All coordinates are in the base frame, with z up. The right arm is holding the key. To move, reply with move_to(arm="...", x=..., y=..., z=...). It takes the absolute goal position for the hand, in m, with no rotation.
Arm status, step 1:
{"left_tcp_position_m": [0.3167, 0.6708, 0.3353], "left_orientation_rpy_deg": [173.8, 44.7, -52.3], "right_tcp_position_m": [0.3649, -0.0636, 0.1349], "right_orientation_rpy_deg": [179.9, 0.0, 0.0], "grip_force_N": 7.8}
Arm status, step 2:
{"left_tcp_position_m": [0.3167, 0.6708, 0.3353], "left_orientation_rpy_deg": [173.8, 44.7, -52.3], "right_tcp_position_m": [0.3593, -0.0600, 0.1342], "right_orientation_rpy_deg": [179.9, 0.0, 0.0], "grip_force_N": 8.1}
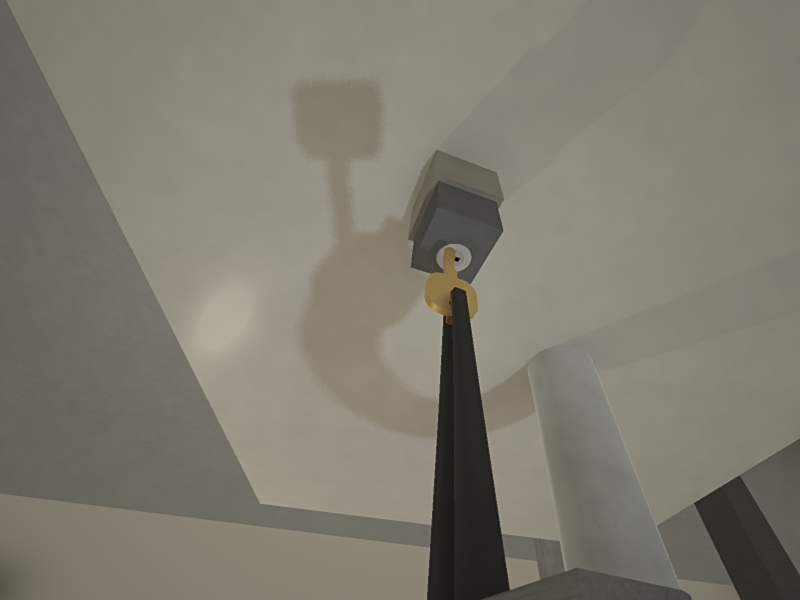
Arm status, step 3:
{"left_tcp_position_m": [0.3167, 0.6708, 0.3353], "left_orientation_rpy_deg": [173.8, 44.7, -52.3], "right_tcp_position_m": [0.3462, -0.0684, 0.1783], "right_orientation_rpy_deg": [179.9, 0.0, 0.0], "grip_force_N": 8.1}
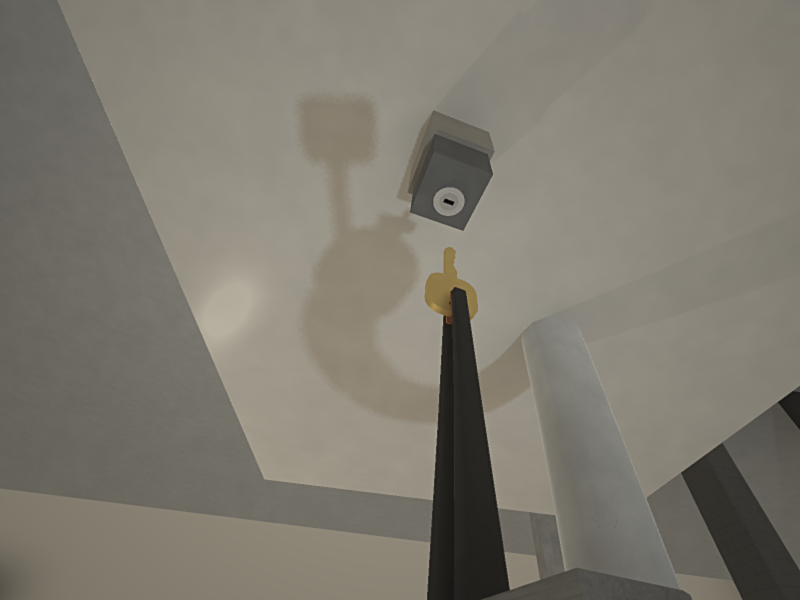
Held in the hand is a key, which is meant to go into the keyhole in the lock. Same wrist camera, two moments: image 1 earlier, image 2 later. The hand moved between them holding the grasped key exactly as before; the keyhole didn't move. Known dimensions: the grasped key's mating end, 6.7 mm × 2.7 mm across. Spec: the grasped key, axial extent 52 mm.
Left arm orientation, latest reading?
[173.8, 44.7, -52.3]

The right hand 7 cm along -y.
move_to(arm="right", x=0.3462, y=-0.1384, z=0.1783)
